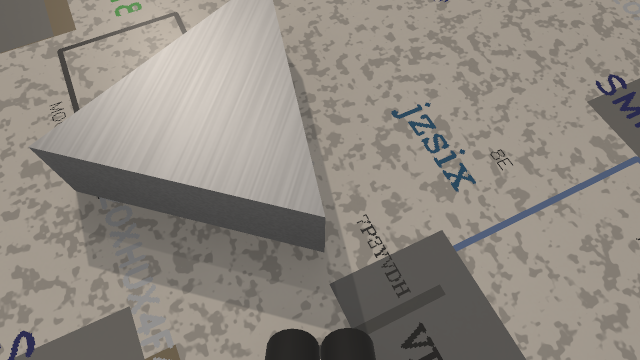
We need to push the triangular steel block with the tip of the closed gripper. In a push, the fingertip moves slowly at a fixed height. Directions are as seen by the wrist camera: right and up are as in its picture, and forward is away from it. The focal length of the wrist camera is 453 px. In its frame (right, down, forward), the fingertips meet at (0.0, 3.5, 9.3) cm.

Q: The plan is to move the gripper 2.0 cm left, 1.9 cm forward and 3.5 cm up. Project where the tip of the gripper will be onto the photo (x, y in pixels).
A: (239, 177)

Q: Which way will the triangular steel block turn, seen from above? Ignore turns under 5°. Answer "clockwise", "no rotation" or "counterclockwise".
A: counterclockwise
